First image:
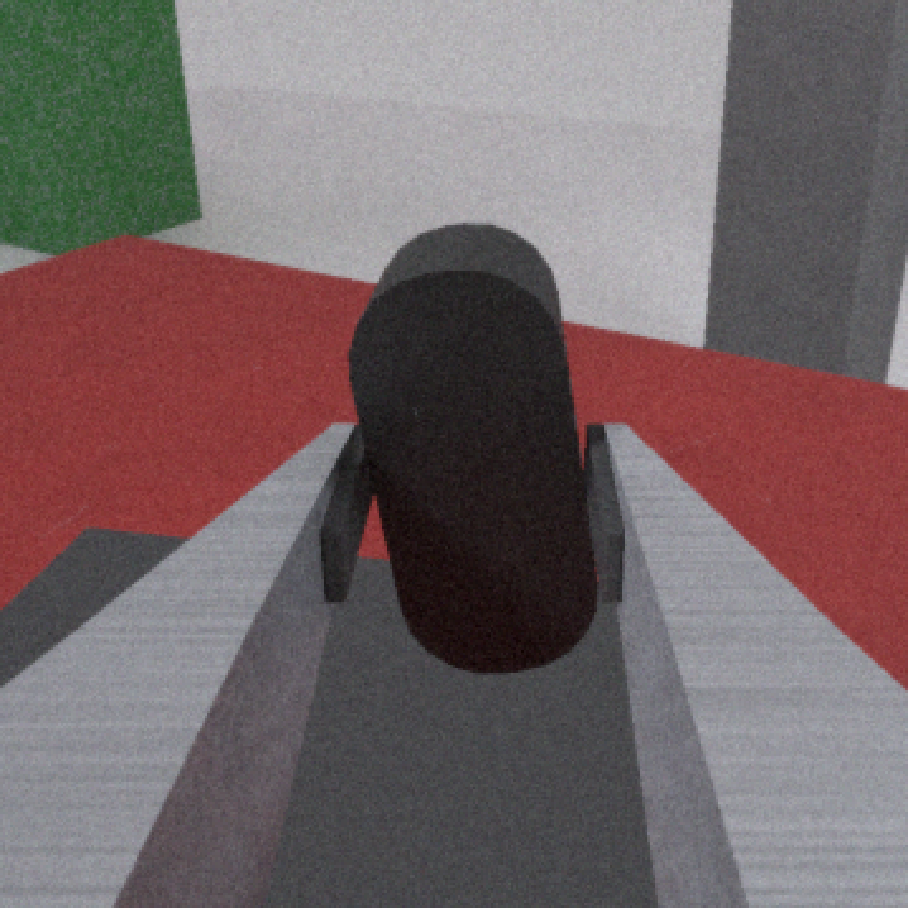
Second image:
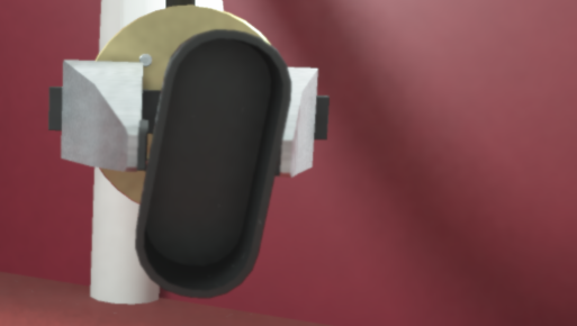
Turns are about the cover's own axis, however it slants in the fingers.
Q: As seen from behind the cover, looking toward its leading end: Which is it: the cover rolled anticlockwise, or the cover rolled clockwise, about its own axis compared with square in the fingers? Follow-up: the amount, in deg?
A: anticlockwise, 9°

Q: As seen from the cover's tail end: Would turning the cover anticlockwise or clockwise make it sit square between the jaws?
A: clockwise
